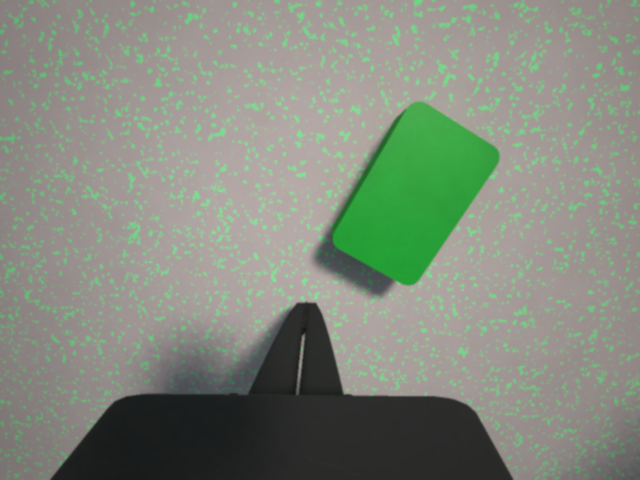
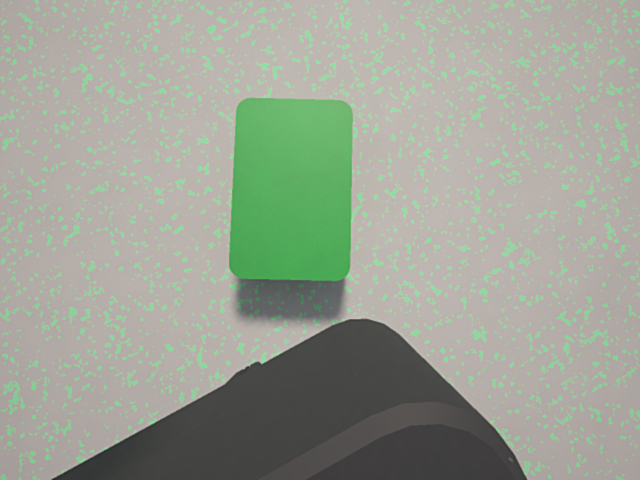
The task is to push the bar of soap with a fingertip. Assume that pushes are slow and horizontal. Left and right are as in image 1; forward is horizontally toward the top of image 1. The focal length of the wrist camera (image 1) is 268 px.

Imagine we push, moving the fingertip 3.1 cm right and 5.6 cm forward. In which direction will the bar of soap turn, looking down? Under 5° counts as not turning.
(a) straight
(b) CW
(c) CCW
b
